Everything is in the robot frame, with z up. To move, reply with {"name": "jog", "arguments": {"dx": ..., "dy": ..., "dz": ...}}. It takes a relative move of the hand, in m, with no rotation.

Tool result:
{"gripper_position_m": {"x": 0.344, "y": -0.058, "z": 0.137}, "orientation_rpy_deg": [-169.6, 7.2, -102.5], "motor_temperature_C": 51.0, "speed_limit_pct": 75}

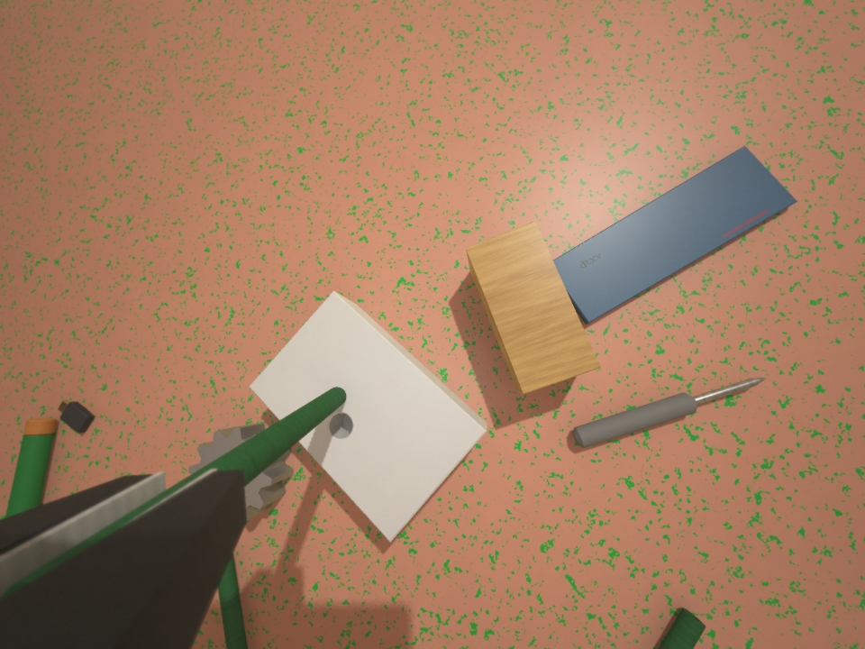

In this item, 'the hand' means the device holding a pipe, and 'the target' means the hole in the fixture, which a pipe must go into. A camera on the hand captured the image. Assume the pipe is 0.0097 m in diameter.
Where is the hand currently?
{"x": 0.344, "y": -0.058, "z": 0.137}
